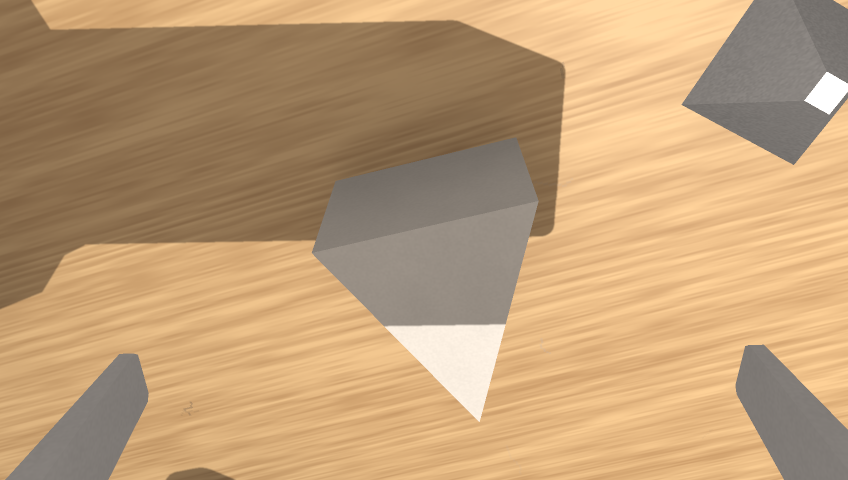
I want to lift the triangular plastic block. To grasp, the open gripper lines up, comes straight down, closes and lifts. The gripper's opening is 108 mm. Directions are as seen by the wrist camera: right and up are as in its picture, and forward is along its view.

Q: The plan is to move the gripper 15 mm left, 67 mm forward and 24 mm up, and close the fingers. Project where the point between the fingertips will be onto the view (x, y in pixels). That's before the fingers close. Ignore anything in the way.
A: (379, 238)

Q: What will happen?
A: It's held firmly, and lifts cleanly.
